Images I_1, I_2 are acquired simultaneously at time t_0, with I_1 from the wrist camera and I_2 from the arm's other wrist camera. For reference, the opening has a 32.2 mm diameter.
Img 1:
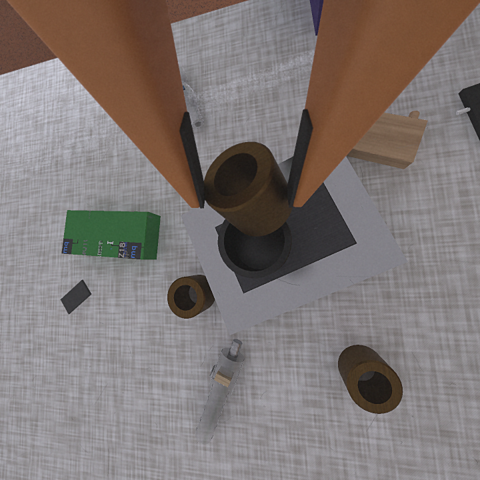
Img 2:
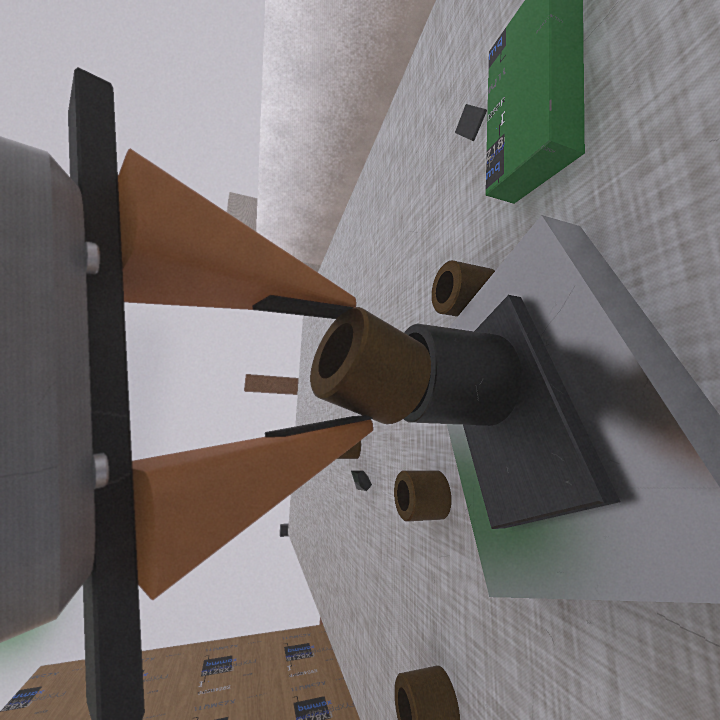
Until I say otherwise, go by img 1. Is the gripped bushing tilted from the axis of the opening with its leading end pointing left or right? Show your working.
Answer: Leading end at [261, 206]
20 mm back along its center line: [241, 182]
If it were straight, that would be at [255, 193]
The difference has a component of 13.7 px left
At about 2.54 px/mm, that's 13.7 / 2.54 = 5.4 mm
Its rear end leans asin(5.4 / 20) = 16° that way, so its leading end points right
Answer: Right

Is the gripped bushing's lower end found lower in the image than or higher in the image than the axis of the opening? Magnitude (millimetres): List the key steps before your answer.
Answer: Leading end at [261, 206], opening at [253, 240]
Gap along the axis ≈ 12.3 mm
Pushed straight in, it lands at [264, 211]
Its miss has a component of 28.3 px up in the image
Scale that way ≈ 1.89 px/mm
Offset = 28.3 / 1.89 = 15.0 mm
Answer: Higher, 15.0 mm

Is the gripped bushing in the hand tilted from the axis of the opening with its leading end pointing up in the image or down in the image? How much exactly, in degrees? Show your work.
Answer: Leading end at [261, 206]
20 mm back along its center line: [241, 182]
If it were straight, that would be at [255, 193]
The difference has a component of 12.9 px up in the image
At about 2.51 px/mm, that's 12.9 / 2.51 = 5.1 mm
Its rear end leans asin(5.1 / 20) = 15° that way, so its leading end points down in the image
Answer: Down, 15°

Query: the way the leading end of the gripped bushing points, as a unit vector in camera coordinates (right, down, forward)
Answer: [0.46, 0.34, 0.82]

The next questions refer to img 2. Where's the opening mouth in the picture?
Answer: [410, 372]

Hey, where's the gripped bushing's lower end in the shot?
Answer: [397, 381]

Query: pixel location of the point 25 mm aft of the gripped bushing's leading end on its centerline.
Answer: [337, 351]

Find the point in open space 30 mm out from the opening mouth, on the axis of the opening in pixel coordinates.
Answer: [337, 365]

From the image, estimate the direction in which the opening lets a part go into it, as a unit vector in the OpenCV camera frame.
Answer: [0.95, 0.09, 0.30]

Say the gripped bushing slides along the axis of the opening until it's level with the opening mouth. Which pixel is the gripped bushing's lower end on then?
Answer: [429, 383]
